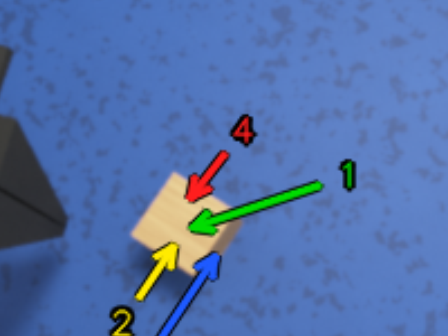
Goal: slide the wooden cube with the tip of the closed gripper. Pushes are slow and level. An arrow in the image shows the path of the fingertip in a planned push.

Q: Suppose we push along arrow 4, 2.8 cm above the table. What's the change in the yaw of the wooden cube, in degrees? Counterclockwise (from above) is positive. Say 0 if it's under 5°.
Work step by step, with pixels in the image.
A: The push goes from (224, 154) to (190, 197).
In the image, it goes mostly down.
The center of mass is at (189, 228). Projected to the push's height, it's at (186, 225).
The push's line passes left of the center of mass.
Pushing down, left of the center of mass, turns it counterclockwise.
Answer: 15
